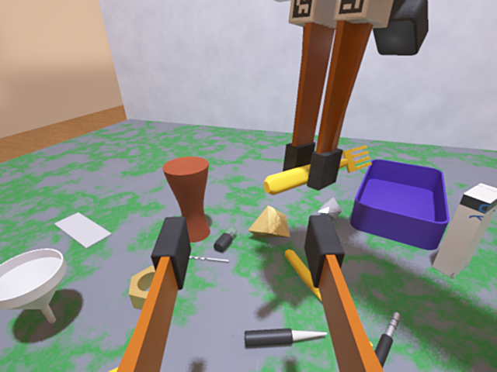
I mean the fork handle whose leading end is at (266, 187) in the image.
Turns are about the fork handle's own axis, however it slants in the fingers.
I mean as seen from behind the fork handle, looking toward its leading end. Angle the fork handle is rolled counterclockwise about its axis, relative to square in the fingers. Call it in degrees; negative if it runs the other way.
-30

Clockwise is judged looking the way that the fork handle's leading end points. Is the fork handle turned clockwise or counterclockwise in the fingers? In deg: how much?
Clockwise, 30°
